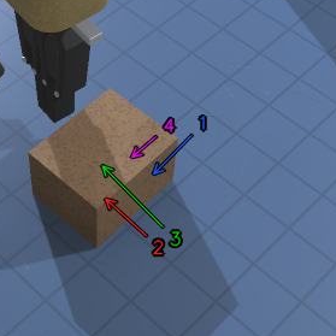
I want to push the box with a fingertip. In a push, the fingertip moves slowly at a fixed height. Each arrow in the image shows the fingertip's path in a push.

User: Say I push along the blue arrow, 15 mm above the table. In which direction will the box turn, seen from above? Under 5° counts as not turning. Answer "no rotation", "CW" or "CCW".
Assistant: CW
